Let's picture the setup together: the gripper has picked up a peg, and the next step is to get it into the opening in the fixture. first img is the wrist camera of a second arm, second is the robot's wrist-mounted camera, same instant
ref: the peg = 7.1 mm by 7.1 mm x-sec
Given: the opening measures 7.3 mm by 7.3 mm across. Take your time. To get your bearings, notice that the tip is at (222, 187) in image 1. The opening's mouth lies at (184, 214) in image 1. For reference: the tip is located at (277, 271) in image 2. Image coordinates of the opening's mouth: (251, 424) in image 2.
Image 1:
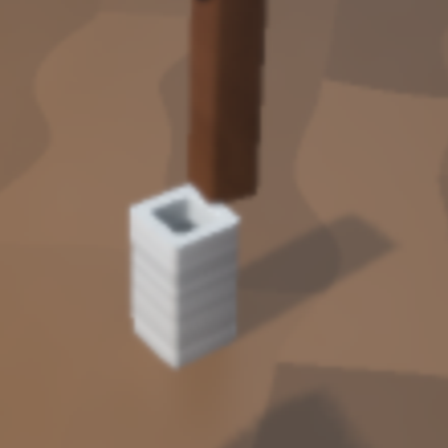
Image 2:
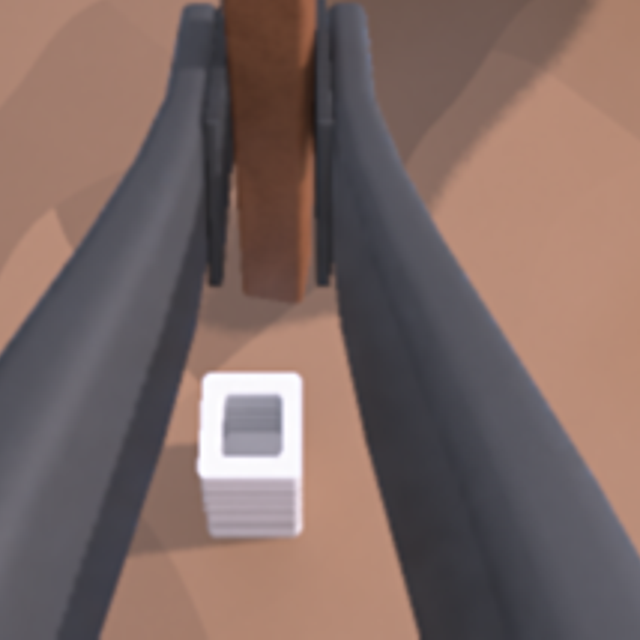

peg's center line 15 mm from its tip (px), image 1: (225, 85)
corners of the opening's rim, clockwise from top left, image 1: (149, 210), (190, 194), (220, 218), (178, 235)
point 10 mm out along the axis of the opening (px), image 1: (185, 155)
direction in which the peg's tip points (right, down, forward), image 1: [-0.08, 0.82, 0.57]
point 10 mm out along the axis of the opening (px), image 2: (248, 391)
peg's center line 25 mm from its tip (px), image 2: (274, 162)
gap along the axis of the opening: 13 mm
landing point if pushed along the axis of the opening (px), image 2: (278, 318)
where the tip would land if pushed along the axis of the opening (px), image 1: (220, 266)

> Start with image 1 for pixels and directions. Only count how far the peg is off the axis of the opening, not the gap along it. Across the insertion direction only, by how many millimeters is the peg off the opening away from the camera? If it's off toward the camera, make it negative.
-12 mm

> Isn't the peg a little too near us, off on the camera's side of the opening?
Yes

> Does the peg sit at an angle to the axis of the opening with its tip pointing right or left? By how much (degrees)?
0 degrees

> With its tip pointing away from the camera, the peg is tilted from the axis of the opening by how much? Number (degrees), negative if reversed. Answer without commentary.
0

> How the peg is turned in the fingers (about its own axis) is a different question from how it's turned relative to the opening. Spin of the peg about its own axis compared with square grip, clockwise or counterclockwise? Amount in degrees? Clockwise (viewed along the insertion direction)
10 degrees clockwise

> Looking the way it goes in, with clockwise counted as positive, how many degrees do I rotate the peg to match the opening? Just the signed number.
-10

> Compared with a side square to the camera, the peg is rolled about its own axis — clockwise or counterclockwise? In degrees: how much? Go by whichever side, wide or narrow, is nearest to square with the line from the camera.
Can't tell exactly from this view: probably between 3 degrees counterclockwise and 36 degrees counterclockwise. I'd look again from closer, or from another side.

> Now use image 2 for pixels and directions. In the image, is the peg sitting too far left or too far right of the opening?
Right

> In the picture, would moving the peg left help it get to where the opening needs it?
Yes
